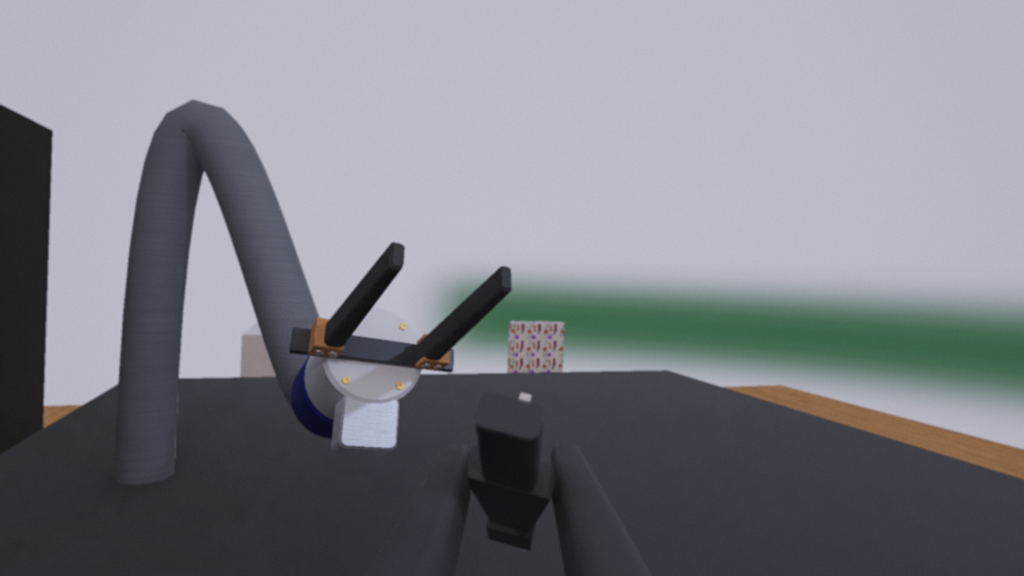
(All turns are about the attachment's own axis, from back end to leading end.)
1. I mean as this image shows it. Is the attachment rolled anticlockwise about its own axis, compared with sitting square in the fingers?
No
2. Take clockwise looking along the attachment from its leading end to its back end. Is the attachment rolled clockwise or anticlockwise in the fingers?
Anticlockwise
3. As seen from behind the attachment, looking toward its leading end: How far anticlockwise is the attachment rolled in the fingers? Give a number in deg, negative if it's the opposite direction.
-15
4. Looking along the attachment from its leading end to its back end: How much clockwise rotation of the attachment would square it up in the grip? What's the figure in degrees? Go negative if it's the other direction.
+15
